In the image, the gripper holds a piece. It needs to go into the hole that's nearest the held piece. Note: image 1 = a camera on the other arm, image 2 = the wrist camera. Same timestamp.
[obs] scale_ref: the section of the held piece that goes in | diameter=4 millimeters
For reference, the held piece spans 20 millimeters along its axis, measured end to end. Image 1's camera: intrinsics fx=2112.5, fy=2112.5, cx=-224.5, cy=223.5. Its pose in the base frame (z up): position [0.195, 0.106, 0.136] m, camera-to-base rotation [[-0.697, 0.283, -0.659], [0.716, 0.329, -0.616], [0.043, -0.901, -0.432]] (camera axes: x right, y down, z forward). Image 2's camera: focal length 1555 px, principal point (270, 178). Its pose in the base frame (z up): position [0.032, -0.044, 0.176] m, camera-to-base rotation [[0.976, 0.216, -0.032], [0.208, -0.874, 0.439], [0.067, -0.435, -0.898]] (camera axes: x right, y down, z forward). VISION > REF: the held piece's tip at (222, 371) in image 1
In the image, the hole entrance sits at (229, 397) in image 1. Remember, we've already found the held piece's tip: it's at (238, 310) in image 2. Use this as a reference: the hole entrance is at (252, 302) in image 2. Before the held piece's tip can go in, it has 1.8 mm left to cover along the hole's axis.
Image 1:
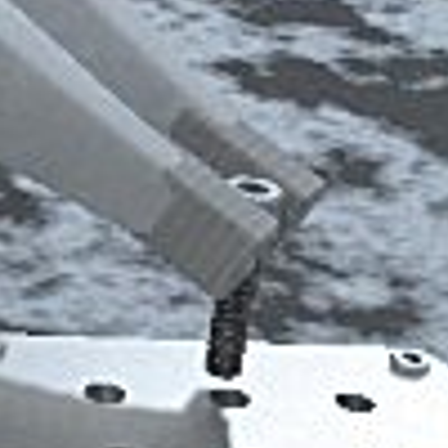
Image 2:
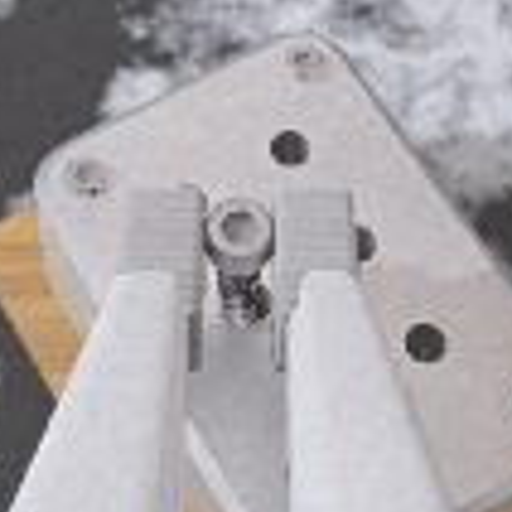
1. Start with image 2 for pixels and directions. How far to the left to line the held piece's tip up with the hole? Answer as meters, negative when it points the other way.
-0.0012
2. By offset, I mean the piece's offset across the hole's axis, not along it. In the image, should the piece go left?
No
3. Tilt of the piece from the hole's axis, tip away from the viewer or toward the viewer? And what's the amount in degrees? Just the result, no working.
0°
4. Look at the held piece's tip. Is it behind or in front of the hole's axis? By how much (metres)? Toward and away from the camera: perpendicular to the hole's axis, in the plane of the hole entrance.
in front, 0.0018 m
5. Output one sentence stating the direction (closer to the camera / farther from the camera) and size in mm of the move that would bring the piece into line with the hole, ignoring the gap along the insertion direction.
Move it 1.8 mm farther from the camera.
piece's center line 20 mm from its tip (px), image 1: (252, 189)
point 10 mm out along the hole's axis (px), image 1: (243, 310)
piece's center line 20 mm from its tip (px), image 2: (239, 228)
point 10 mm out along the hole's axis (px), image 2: (258, 263)
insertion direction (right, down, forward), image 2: [-0.07, 0.44, 0.90]
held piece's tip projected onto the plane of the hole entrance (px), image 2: (237, 317)
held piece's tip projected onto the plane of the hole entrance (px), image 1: (219, 387)
